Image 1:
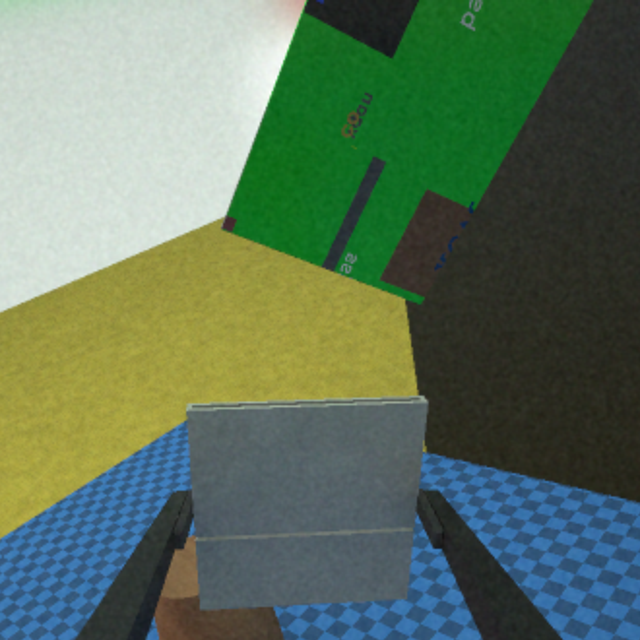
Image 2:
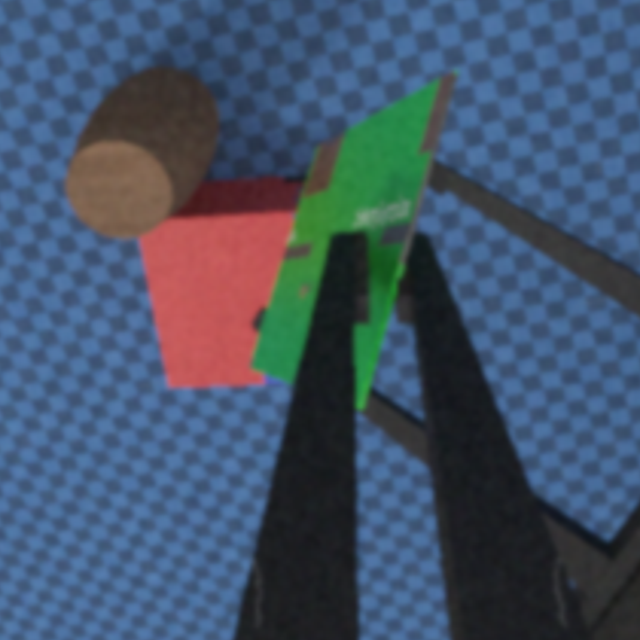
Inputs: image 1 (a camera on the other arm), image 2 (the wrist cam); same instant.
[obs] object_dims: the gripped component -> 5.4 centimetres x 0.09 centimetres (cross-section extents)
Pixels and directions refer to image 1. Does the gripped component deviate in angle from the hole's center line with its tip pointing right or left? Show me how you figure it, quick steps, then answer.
Tip at (326, 269)
50 mm back along its center line: (434, 40)
If it were straight, that would be at (334, 19)
The difference has a component of 100.7 px right
At about 4.99 px/mm, that's 100.7 / 4.99 = 20.2 mm
Its rear end leans asin(20.2 / 50) = 24° that way, so its tip points left
Answer: Left
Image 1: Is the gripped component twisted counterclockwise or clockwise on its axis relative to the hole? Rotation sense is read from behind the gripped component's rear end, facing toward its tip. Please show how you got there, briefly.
Across its tip, its midline runs from (226, 231) to (415, 302)
Matched to the hole, that would run from (225, 227) to (419, 307)
So it's rolled about 7° counterclockwise
Answer: Counterclockwise
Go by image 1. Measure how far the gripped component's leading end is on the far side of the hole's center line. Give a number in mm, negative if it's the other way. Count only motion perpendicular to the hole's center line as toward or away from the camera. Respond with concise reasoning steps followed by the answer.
Image 1: tip at (326, 269), hole at (307, 403)
Image 2: tip at (285, 255), hole at (327, 266)
Let g be the gap along the axis, d the offset away from image 1's camera, and s the offset to the right in image 1
s ≈ 3.7 mm
In image 1 it looks 31.9 mm out along the axis: 0.93 g + 0.38 d = 31.9
In image 2 it looks -10.1 mm across the axis (right is positive): -0.86 d + 0.51 s = -10.1
Solving: g = 28.6 mm, d = 13.9 mm
Answer: 13.9
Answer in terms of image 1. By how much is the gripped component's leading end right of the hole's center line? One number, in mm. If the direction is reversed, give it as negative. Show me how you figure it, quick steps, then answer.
Tip at (326, 269), hole at (307, 403)
Gap along the axis ≈ 28.8 mm
Pushed straight in, it lands at (322, 382)
Its miss has a component of 14.8 px right
Scale that way ≈ 4.04 px/mm
Offset = 14.8 / 4.04 = 3.7 mm
Answer: 3.7
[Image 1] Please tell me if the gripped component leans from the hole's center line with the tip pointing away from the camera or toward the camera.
Away
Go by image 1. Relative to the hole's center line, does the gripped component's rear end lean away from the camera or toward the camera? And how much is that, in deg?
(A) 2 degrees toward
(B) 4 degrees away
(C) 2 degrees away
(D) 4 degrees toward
D
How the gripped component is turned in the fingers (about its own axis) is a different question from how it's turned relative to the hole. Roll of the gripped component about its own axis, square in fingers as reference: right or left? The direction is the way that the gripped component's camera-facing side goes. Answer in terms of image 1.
Left
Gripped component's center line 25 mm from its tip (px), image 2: (311, 250)
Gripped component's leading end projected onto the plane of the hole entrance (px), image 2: (292, 225)
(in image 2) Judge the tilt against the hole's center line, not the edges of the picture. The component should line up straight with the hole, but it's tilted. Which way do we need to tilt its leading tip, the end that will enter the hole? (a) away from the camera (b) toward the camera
b
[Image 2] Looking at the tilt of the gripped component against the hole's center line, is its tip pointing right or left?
Left
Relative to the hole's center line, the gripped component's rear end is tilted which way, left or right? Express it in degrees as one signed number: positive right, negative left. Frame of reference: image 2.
14
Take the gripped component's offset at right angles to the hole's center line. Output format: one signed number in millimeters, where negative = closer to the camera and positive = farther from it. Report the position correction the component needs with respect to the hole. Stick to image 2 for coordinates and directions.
9.5
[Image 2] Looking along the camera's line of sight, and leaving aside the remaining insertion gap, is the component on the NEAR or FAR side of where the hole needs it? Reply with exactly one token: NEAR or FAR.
NEAR
